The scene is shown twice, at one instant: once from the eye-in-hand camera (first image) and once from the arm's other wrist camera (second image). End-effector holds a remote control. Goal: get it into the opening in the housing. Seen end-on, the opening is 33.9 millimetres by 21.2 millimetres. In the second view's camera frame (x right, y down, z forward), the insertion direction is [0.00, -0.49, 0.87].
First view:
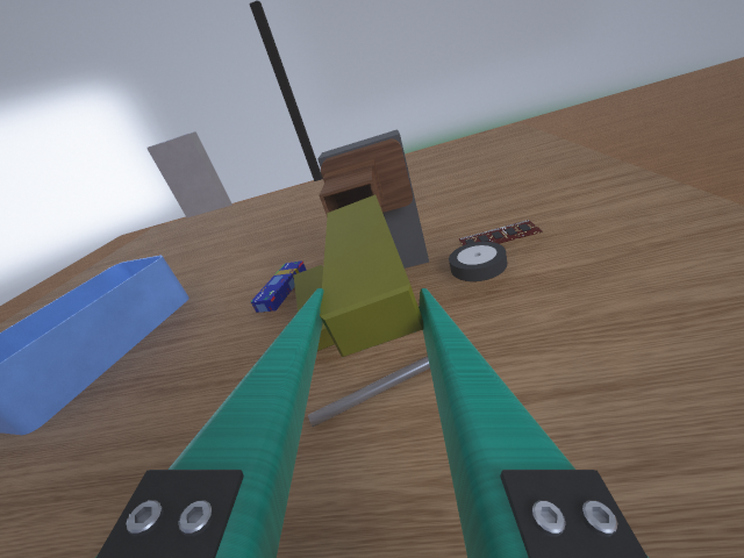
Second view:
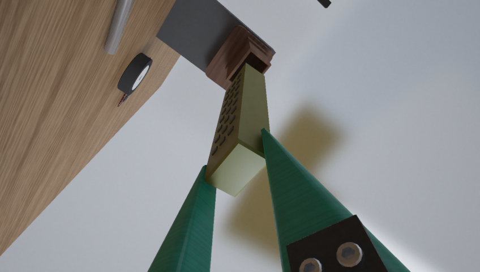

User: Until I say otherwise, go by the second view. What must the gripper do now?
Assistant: Swing the remote control's tail end 3 degrees to the right and 4 degrees toward the top of the picture, pivoting on its tip. Twist it 4 degrees clockwise, as seen from its tail end. Move the remote control 4.2 mm to the right and 3.1 mm toward the top of the picture. Then guide it straight in.

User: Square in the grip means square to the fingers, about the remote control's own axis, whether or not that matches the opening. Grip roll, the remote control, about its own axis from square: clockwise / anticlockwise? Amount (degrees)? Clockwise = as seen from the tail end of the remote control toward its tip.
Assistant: Anticlockwise, 20 degrees

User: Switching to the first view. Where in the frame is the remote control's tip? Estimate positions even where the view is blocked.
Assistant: (356, 217)

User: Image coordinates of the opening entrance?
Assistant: (350, 205)

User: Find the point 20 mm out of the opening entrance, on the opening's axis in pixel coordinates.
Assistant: (349, 214)

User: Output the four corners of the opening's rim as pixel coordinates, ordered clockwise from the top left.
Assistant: (323, 197), (369, 184), (377, 212), (333, 225)

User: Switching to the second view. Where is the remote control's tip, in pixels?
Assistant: (244, 83)

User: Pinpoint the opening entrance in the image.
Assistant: (248, 72)

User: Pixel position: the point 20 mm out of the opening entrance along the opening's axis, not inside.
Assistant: (249, 78)

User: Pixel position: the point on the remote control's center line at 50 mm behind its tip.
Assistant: (242, 108)

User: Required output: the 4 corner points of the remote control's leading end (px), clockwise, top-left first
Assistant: (246, 64), (262, 75), (243, 101), (227, 91)

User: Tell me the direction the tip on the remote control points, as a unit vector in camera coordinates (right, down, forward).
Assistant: [0.06, -0.55, 0.83]

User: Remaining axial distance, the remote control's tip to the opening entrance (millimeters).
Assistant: Unclear from this far: about 19 to 45 mm. A closer look would settle it.

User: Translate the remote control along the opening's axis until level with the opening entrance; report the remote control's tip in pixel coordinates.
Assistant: (244, 75)

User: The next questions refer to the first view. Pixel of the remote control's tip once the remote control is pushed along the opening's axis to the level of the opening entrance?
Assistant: (358, 205)

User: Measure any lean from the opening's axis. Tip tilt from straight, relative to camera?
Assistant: 2° away from the camera.

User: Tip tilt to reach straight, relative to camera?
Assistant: 2° toward the camera.
